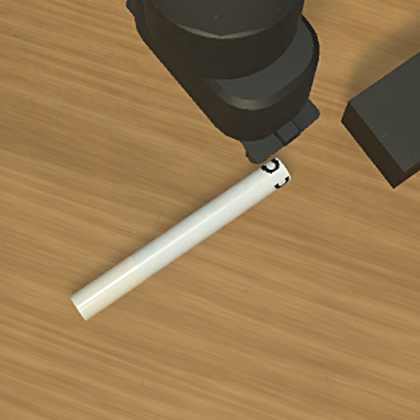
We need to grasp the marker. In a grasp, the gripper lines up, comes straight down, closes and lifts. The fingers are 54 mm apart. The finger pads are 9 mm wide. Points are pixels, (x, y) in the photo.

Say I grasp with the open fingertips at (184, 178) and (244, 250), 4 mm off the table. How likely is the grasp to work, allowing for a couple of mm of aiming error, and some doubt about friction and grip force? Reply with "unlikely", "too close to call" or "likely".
likely
